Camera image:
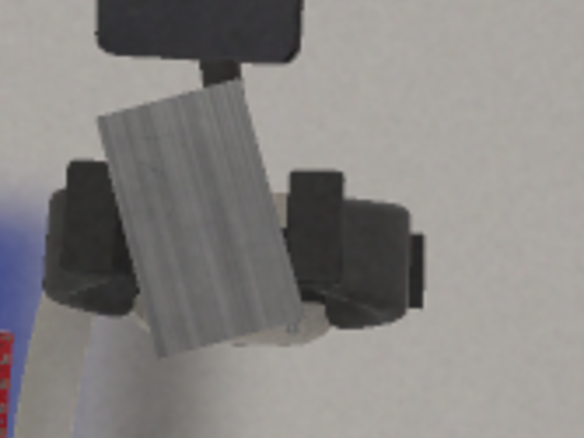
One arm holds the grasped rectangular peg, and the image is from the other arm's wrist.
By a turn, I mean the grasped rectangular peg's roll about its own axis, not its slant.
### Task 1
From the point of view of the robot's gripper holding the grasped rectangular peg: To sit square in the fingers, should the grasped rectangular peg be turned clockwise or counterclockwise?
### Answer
counterclockwise
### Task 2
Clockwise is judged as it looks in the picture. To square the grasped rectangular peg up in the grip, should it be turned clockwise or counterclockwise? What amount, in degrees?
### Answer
clockwise, 18.0°
